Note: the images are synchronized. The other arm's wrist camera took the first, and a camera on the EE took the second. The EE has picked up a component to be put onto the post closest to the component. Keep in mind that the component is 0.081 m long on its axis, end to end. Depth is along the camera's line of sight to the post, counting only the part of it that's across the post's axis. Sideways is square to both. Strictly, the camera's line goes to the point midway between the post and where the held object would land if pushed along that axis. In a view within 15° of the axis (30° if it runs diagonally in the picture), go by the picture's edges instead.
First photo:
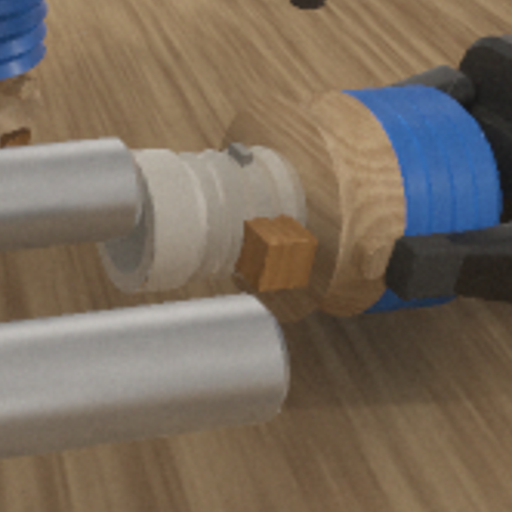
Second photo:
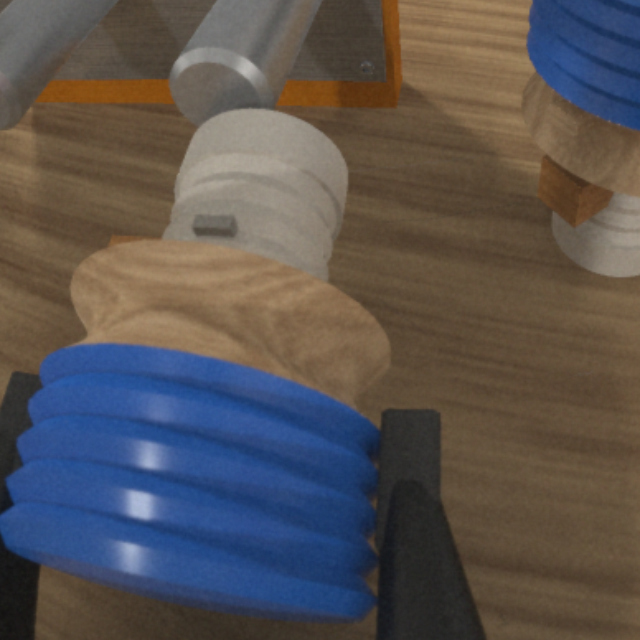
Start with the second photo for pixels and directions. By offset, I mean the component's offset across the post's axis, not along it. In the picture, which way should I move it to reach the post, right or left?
left
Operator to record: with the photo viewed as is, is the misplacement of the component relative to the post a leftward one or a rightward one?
Rightward
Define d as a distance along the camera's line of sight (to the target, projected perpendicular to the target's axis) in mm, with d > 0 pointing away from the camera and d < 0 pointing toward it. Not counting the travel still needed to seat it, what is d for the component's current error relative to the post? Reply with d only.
7.9
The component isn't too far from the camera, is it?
Yes, it is.
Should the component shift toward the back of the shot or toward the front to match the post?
Toward the front
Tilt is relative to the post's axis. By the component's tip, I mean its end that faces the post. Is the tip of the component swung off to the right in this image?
No.
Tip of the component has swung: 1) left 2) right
1
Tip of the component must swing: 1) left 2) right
2
